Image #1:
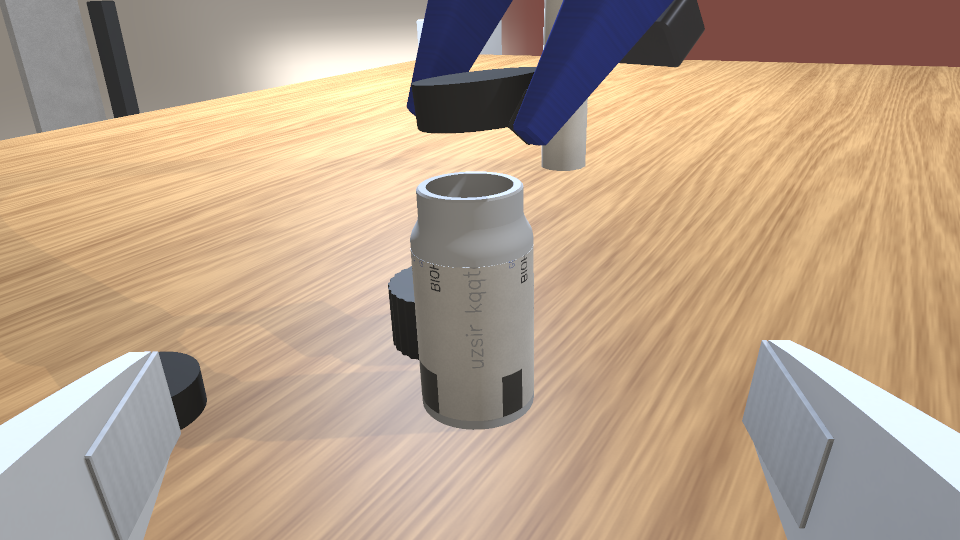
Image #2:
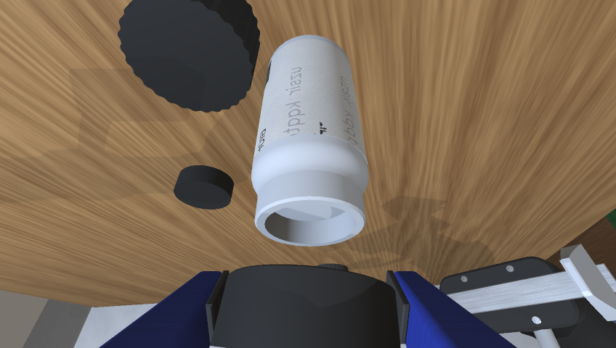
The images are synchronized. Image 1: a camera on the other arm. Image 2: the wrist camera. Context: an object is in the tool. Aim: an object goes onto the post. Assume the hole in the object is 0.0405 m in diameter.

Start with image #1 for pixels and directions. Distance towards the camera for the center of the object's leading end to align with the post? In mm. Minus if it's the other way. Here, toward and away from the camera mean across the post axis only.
4.7
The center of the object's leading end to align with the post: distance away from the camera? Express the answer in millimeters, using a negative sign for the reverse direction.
-4.7
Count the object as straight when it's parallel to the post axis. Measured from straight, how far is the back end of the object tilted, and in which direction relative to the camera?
3°, away from the camera
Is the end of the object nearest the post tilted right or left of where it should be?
right
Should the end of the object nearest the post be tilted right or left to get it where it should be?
left
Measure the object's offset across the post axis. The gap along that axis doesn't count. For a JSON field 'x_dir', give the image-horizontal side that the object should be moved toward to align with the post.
left
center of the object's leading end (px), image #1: (481, 121)
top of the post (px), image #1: (469, 184)
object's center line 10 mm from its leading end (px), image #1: (478, 92)
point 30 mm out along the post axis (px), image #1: (466, 100)
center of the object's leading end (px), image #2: (310, 288)
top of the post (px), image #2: (310, 226)
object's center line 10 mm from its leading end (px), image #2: (307, 329)
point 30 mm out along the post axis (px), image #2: (310, 325)
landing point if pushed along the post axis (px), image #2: (310, 218)
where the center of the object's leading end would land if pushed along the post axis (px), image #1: (483, 180)
